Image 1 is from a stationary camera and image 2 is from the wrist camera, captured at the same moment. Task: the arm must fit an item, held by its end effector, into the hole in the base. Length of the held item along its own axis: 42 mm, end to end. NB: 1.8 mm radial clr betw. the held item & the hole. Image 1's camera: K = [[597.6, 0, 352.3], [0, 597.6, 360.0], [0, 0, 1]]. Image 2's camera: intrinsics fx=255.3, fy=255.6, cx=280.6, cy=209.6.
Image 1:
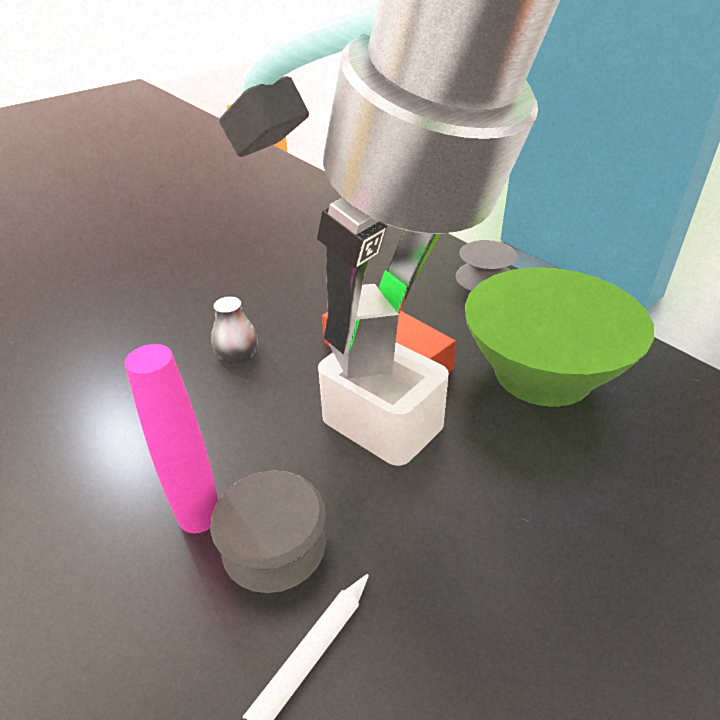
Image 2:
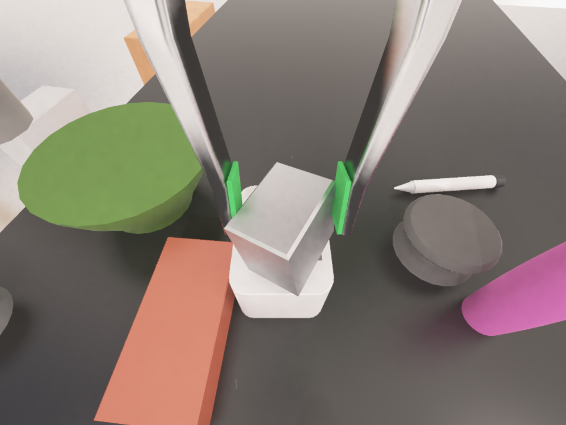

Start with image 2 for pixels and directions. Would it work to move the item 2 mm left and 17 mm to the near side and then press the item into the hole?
Not yet. That move goes the wrong way. Tilt the item's top 8 degrees right, pivoting on its bottom. Twist it 31 degrees counterclockwise, as seen from its top. Shift the item 2 mm left and 17 mm to the far side. Then guide it straight in.
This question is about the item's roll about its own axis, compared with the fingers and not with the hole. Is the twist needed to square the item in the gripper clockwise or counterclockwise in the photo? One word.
counterclockwise
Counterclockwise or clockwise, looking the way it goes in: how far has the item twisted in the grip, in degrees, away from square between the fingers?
clockwise, 31 degrees
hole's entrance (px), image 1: (381, 375)
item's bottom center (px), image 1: (359, 359)
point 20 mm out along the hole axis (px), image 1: (381, 350)
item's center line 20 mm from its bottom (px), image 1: (361, 331)
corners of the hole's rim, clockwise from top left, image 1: (338, 374), (371, 349), (425, 376), (392, 405)
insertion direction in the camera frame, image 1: [0.03, 0.77, 0.64]
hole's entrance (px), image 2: (290, 226)
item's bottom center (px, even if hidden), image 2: (292, 251)
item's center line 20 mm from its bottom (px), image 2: (287, 231)
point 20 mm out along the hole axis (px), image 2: (292, 205)
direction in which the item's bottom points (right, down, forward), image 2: [0.14, 0.58, 0.80]
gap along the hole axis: 4 mm
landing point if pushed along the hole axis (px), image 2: (292, 254)
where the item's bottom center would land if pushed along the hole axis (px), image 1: (359, 364)
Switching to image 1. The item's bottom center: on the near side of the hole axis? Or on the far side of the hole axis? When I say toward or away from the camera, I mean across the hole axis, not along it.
far side
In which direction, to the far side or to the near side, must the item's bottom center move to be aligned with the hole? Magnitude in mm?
11 mm to the near side
